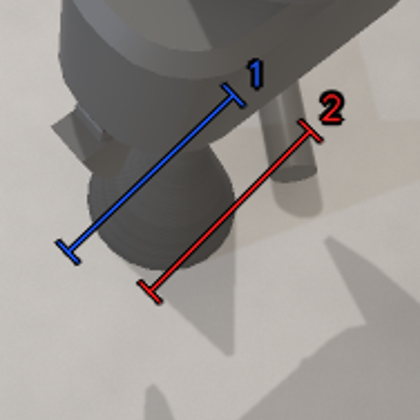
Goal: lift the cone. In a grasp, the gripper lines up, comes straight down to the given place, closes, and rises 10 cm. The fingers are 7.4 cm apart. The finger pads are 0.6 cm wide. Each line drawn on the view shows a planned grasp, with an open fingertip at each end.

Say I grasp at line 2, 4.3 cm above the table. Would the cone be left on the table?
Yes
